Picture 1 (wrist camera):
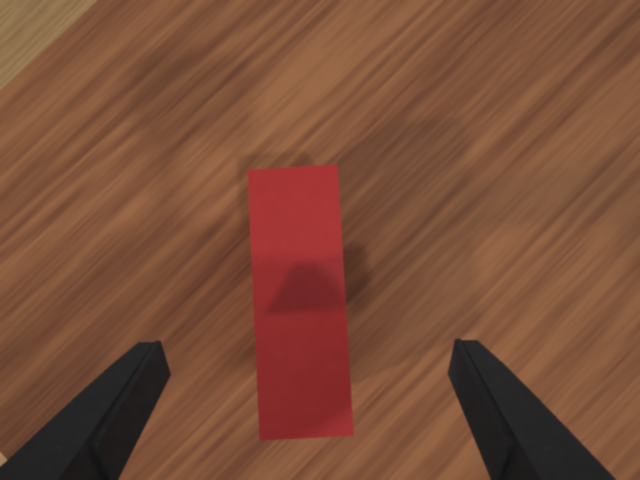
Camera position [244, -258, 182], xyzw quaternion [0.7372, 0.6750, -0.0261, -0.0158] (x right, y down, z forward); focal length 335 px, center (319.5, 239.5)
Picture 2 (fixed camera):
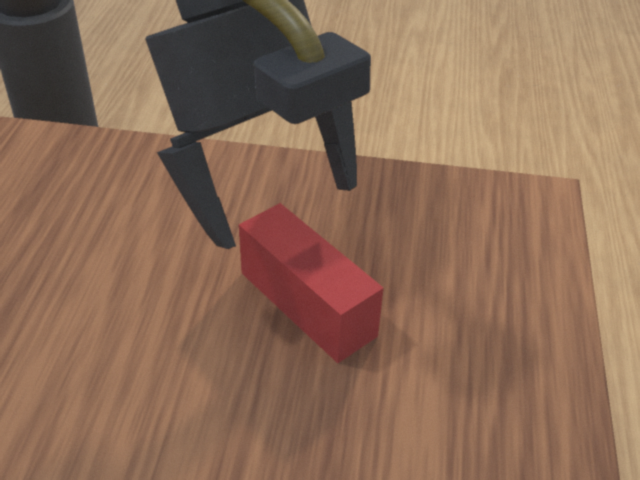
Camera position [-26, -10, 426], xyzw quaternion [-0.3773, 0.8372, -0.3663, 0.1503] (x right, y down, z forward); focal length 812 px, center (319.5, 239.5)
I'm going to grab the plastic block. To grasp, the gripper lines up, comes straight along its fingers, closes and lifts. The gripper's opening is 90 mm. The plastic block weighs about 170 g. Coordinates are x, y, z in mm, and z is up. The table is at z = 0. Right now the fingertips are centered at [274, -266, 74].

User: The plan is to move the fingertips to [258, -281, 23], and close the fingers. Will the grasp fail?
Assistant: No

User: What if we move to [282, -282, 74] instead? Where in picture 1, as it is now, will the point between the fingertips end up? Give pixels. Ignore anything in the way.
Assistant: [258, 385]

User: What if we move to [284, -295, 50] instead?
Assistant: [238, 370]
